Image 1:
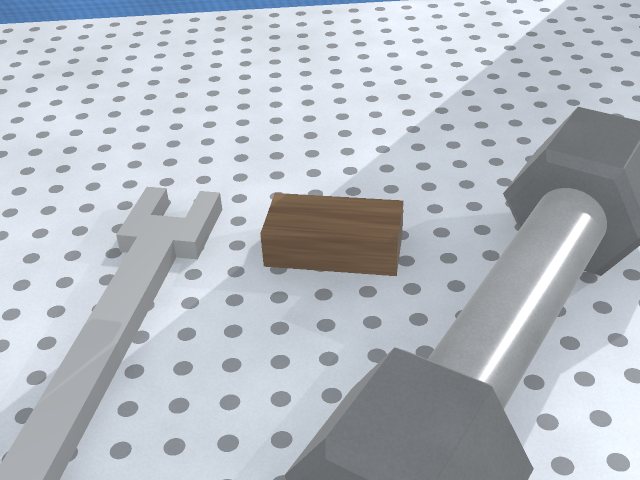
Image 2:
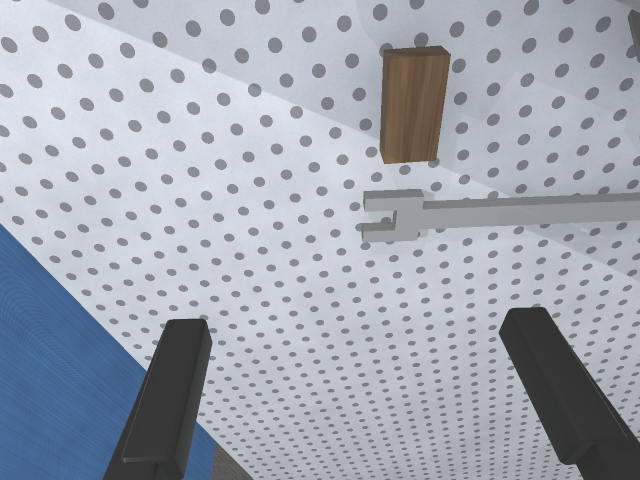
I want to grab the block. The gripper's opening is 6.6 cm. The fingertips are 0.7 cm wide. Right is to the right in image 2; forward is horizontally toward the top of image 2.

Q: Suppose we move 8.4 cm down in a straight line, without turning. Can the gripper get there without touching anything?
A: Yes
